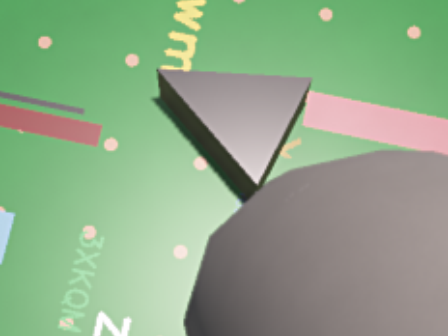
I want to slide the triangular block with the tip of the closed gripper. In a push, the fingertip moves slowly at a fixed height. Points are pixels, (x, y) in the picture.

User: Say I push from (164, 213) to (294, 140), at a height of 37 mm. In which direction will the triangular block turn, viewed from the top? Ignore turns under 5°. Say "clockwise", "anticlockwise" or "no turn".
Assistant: anticlockwise
